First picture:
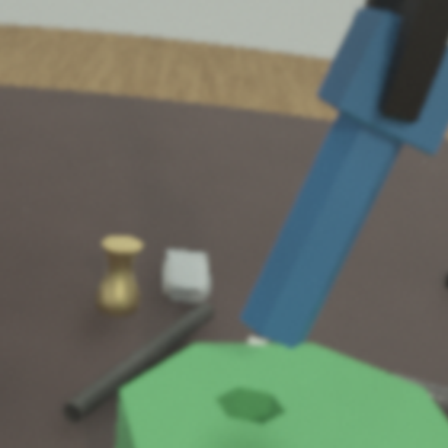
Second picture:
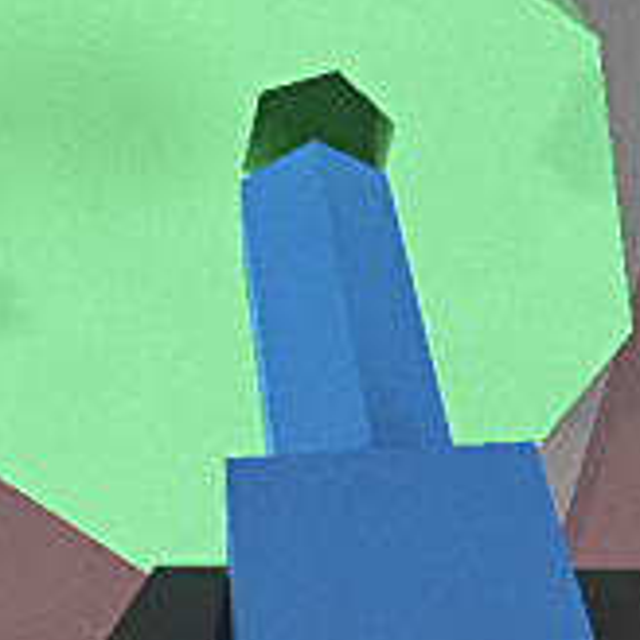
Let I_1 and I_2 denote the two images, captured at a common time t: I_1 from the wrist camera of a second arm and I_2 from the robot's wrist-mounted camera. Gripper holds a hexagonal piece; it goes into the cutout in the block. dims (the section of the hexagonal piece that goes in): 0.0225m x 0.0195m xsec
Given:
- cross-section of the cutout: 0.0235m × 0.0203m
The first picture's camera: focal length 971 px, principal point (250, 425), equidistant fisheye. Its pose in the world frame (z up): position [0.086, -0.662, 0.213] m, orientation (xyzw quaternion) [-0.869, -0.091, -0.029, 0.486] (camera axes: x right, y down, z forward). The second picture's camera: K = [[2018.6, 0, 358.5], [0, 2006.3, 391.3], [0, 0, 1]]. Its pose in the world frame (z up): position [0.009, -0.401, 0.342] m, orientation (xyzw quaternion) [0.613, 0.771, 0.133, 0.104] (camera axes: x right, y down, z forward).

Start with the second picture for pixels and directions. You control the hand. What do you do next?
Swing the hexagonal piece's tail end 6 deg left and 17 deg up in the image, pivoting on its tip. Twist it 14 deg clockwise, as seen from its tail end. Shift the hexagonal piece 3 mm up in the image. Then slide it straight in.
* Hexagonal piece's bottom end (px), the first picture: (271, 332)
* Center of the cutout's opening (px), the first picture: (250, 404)
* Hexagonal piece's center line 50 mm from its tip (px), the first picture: (342, 187)
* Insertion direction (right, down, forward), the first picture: [-0.14, 0.84, 0.53]
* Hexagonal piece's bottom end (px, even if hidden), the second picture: (313, 210)
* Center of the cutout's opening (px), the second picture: (319, 146)
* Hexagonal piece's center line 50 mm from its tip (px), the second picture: (354, 439)
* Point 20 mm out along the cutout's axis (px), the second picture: (316, 178)
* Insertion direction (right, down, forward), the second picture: [0.00, -0.33, 0.94]
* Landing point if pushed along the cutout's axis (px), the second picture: (317, 165)
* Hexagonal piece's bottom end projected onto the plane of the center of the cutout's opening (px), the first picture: (258, 406)
